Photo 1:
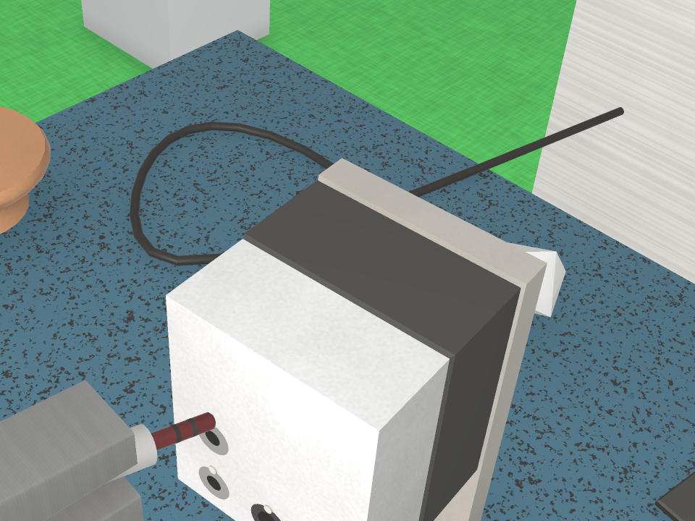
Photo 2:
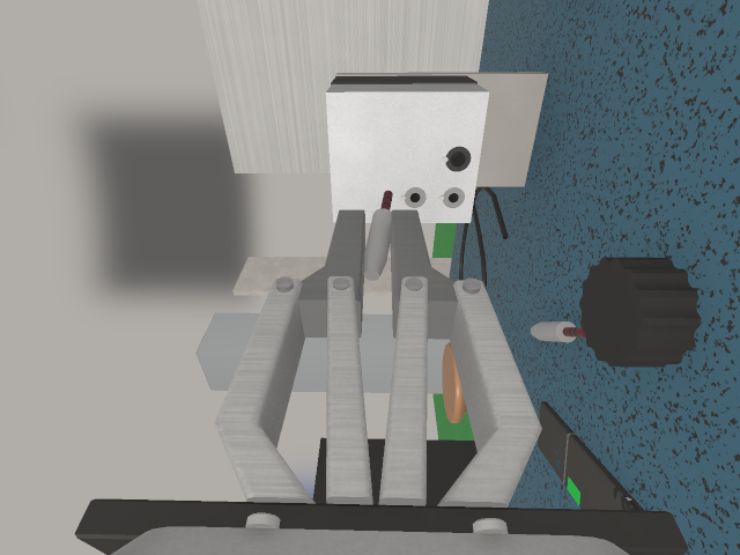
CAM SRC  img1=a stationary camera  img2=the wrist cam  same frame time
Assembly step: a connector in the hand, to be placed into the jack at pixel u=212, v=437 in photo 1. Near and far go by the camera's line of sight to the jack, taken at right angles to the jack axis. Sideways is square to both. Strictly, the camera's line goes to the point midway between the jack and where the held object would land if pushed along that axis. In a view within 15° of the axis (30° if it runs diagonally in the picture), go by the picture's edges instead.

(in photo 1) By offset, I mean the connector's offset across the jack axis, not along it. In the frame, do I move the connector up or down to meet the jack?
down
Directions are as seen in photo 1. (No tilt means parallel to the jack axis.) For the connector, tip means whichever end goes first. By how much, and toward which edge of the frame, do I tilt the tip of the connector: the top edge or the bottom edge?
19° toward the top edge
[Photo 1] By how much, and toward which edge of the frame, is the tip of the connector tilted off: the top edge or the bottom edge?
19° toward the bottom edge
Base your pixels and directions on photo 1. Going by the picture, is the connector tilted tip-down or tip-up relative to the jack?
tip-down
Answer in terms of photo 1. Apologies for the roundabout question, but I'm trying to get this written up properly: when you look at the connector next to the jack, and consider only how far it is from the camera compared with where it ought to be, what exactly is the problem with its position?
It's too close to the camera
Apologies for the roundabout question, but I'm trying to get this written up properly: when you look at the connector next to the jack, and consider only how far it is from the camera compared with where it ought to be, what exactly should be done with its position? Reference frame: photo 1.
Move it farther from the camera
